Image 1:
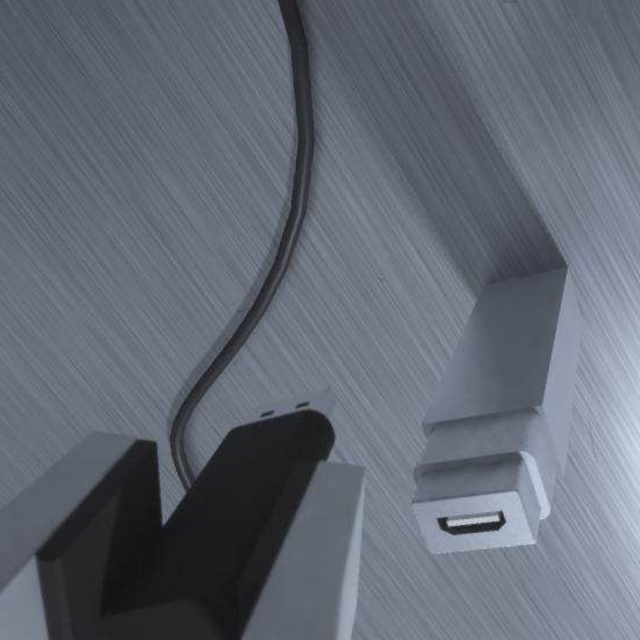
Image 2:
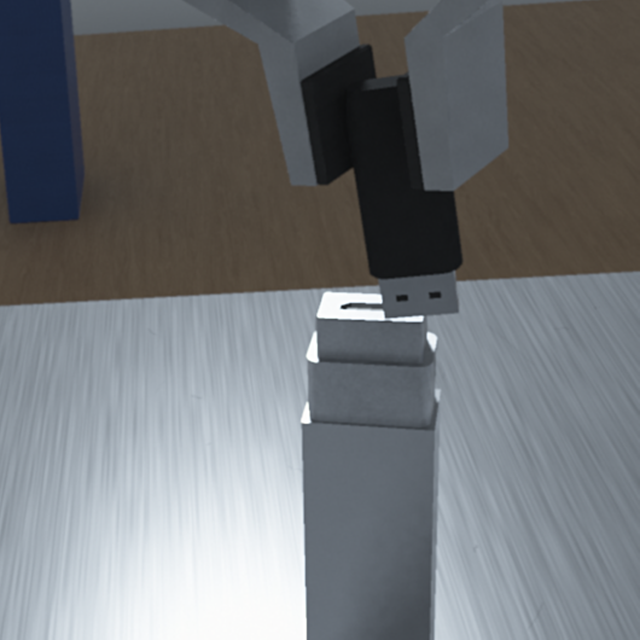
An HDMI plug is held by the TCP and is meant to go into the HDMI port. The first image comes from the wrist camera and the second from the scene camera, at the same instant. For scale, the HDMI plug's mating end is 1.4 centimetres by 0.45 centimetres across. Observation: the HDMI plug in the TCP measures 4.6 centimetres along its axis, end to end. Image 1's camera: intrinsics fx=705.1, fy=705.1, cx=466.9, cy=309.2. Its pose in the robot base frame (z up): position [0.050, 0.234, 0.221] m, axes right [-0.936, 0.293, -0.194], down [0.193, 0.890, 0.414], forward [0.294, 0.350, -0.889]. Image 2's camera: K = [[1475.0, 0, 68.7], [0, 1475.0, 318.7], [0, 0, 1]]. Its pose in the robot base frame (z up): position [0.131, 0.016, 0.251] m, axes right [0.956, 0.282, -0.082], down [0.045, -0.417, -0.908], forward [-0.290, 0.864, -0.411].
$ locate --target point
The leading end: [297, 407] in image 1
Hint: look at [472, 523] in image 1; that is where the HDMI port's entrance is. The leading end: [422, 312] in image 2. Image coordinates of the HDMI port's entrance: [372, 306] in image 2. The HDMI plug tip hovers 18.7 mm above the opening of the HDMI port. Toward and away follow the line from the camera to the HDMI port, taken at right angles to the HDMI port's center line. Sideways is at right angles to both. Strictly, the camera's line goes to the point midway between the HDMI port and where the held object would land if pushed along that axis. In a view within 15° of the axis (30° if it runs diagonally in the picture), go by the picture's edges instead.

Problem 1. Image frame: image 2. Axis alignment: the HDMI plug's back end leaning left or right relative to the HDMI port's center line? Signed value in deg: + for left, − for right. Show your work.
Leading end at [422, 312]
30 mm back along its center line: [401, 164]
If it were straight, that would be at [425, 163]
The difference has a component of 23.7 px left
At about 5.58 px/mm, that's 23.7 / 5.58 = 4.2 mm
Its back end leans asin(4.2 / 30) = 8° that way, so its leading end points right
Answer: 8

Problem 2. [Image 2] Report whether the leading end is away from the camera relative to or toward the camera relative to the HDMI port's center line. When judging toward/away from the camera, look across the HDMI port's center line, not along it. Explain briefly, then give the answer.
Image 2: leading end at [422, 312], HDMI port at [372, 306]
Image 1: leading end at [297, 407], HDMI port at [472, 523]
Let g be the gap along the axis, d the offset away from image 2's camera, and s the offset to the right in image 2
s ≈ 10.1 mm
In image 2 it looks -1.0 mm out along the axis: 0.91 g + 0.41 d - 0.01 s = -1.0
In image 1 it looks -32.7 mm across the axis (right is positive): 0.56 d - 0.83 s = -32.7
Solving: g = 18.6 mm, d = -43.4 mm
Answer: Toward

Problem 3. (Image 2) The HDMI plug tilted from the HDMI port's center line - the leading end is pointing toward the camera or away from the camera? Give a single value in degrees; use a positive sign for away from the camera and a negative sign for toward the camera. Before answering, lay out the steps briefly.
If it were straight, the HDMI plug would be seen about 66° from end-on
It's seen about 66° from end-on
Its back end leans 66 - 66 = 0°
Answer: 0

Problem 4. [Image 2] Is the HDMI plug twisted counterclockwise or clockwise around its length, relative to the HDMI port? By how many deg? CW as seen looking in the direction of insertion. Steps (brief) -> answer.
Across its leading end, its midline runs from [385, 315] to [459, 308]
Matched to the HDMI port, that would run from [385, 315] to [459, 308]
So it's rolled about 0°
Answer: 0°
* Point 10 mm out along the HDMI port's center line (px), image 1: [462, 559]
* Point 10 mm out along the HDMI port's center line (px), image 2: [372, 265]
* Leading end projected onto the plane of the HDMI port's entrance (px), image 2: [420, 398]
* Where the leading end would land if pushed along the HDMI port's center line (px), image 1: [338, 354]
